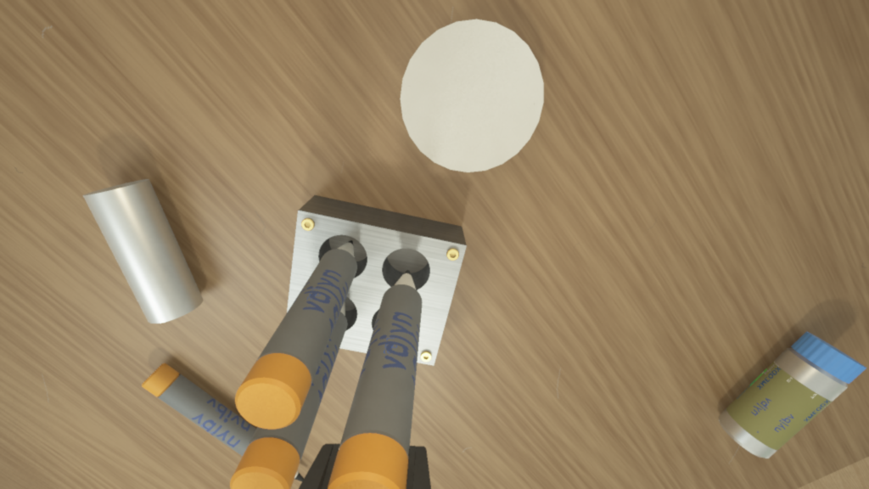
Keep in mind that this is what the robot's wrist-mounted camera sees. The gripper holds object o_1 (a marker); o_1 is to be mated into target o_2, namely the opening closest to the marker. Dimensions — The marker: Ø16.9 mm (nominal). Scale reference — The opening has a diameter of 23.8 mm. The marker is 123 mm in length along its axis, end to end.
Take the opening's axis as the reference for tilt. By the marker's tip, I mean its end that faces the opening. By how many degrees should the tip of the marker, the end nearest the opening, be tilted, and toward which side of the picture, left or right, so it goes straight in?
1.5° to the left
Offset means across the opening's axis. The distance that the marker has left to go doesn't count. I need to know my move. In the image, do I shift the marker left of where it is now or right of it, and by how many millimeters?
Left of it, 0.9 mm
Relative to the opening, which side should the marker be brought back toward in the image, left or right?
Left
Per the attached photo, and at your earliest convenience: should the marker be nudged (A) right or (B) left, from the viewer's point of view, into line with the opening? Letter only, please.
B
